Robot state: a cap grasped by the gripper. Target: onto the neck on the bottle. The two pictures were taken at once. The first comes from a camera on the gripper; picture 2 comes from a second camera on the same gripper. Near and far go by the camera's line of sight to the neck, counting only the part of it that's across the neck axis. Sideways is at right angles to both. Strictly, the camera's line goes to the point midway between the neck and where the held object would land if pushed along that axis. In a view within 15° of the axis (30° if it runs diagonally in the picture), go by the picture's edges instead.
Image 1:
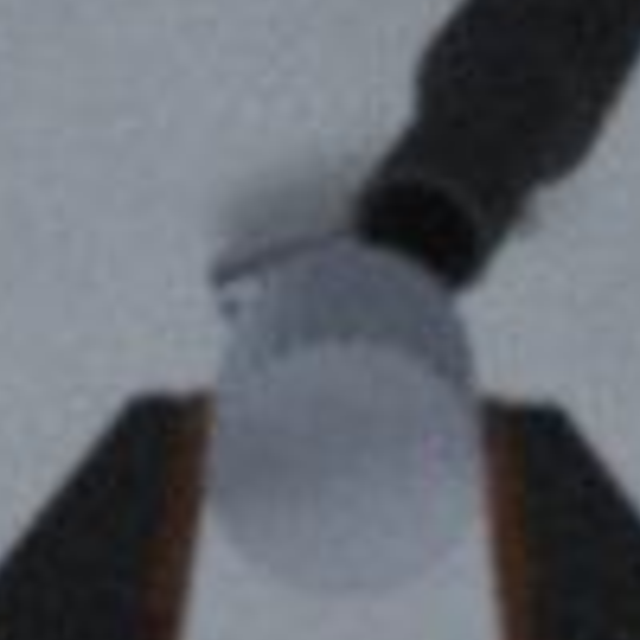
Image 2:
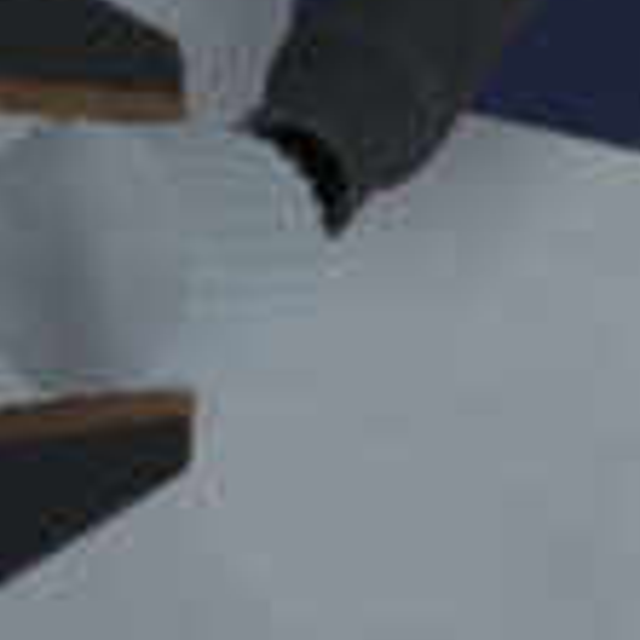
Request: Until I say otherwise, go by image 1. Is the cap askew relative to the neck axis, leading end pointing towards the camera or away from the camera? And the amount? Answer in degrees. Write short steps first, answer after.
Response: Leading end at (346, 362)
10 mm back along its center line: (345, 425)
If it were straight, that would be at (291, 448)
The difference has a component of 40.6 px towards the camera
At about 12.78 px/mm, that's 40.6 / 12.78 = 3.2 mm
Its rear end leans asin(3.2 / 10) = 19° that way, so its leading end points away from the camera
So: Away, 19°

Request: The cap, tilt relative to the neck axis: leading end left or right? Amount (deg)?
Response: Left, 11°
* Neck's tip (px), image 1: (419, 236)
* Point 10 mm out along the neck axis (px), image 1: (374, 306)
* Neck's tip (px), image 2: (286, 183)
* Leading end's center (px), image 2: (215, 254)
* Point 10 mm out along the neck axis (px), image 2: (248, 227)
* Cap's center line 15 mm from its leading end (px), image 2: (88, 257)
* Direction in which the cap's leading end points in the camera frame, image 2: [0.39, 0.00, 0.92]
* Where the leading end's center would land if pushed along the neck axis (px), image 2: (284, 175)
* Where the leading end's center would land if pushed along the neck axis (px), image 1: (427, 236)
